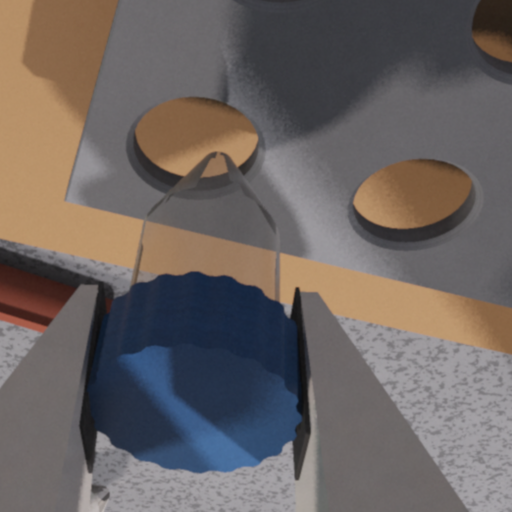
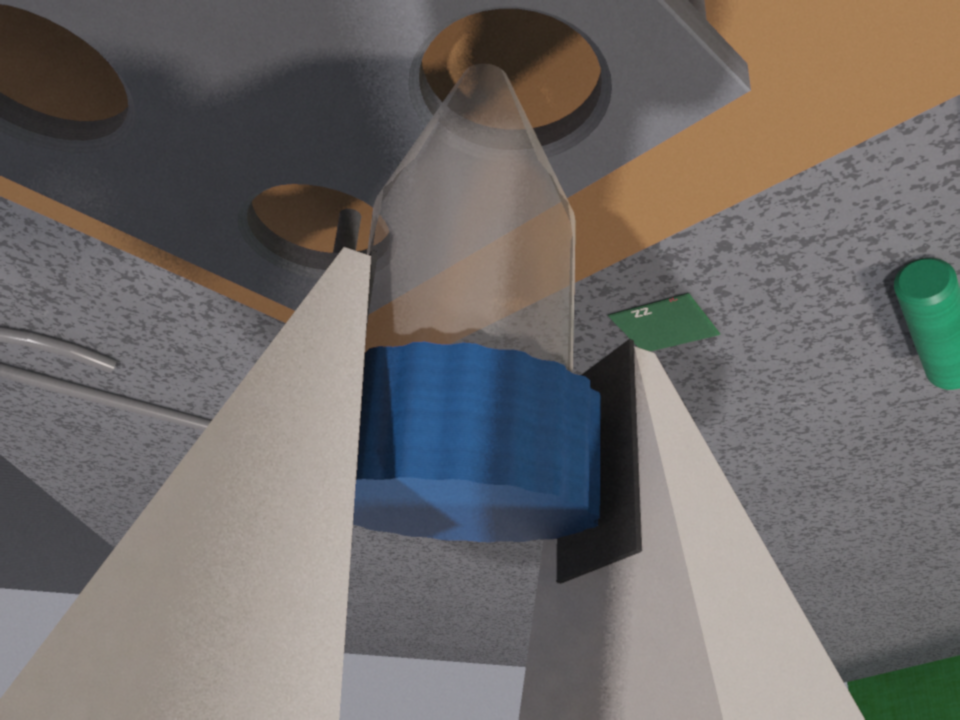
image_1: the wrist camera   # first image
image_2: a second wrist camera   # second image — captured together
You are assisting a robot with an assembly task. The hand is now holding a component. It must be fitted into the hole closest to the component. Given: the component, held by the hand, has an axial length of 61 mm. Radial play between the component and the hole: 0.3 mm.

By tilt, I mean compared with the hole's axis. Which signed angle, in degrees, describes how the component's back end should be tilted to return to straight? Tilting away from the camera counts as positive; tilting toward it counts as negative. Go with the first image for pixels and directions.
+5.0°

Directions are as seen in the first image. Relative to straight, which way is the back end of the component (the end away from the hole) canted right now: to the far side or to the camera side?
Camera side

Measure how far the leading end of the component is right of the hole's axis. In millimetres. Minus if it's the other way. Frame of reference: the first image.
5

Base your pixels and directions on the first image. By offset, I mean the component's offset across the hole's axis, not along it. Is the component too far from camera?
Yes

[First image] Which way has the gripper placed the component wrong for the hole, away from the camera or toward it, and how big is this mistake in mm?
Away from the camera, 2 mm.

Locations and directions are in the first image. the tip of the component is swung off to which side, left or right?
right

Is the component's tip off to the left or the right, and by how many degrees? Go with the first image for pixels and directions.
The right, 2.5°
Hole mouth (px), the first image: (195, 150)
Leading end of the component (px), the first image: (217, 163)
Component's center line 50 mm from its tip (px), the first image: (198, 356)
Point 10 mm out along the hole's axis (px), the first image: (193, 184)
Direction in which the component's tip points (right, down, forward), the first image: [0.08, -0.63, 0.78]
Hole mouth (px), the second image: (509, 93)
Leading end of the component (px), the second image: (484, 80)
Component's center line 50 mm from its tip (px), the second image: (459, 422)
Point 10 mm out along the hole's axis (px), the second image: (506, 145)
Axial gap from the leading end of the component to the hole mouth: 2 mm
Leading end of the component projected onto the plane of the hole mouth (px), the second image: (485, 71)
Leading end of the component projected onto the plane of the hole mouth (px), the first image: (218, 158)
